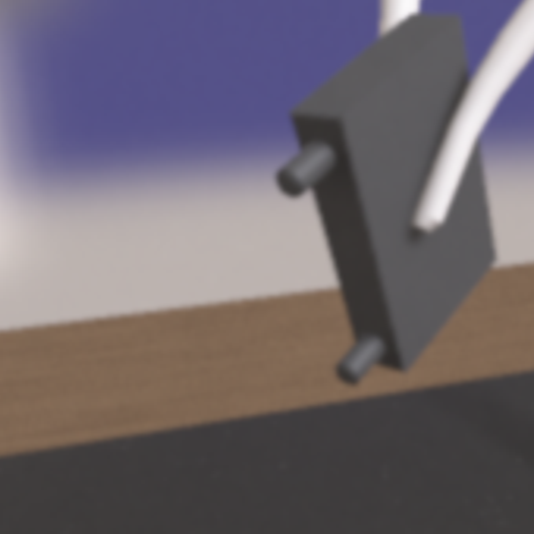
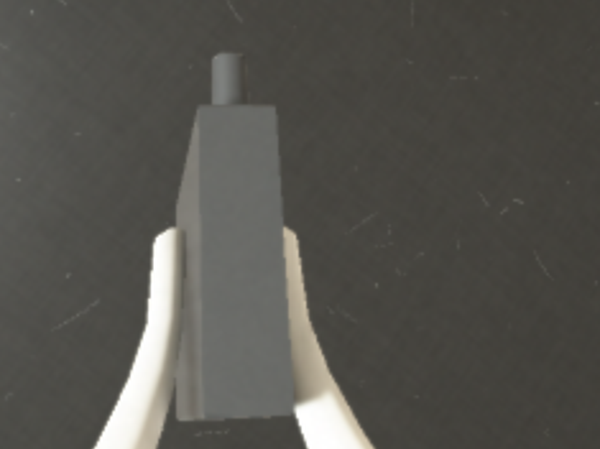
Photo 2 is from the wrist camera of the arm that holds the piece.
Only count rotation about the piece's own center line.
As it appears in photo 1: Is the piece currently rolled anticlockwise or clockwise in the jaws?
Anticlockwise

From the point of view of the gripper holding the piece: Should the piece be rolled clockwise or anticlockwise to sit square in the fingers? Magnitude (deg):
Anticlockwise, 7 degrees

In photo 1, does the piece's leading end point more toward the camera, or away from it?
Toward

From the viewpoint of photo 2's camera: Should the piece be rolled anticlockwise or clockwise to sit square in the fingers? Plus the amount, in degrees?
Anticlockwise, 7 degrees

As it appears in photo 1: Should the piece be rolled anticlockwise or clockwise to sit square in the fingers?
Clockwise
